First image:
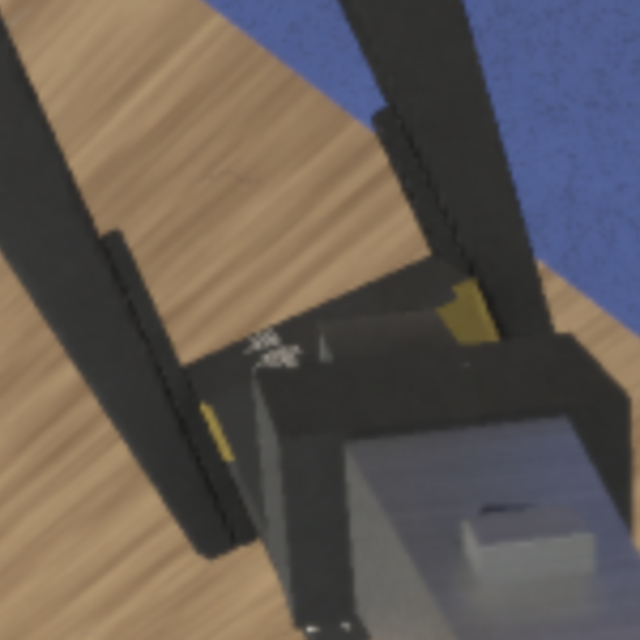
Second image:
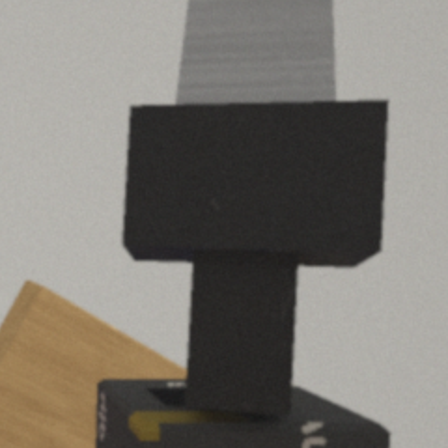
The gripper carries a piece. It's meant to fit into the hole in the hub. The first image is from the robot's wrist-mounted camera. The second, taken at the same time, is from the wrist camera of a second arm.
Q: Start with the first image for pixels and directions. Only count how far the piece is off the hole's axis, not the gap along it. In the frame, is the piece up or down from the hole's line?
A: It's up from the line in the frame.

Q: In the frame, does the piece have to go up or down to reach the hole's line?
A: It has to go down in the frame.

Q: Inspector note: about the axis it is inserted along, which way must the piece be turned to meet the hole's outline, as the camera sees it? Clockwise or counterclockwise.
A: counterclockwise

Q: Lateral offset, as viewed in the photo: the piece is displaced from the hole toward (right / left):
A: Left

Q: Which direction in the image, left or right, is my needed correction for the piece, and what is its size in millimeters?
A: Right, 6 mm

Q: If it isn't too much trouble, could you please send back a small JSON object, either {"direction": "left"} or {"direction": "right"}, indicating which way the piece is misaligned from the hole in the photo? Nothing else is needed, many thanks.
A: {"direction": "left"}

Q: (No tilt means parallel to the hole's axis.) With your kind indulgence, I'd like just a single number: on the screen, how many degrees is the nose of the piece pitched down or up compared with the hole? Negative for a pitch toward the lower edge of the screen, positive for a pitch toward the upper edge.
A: +8°
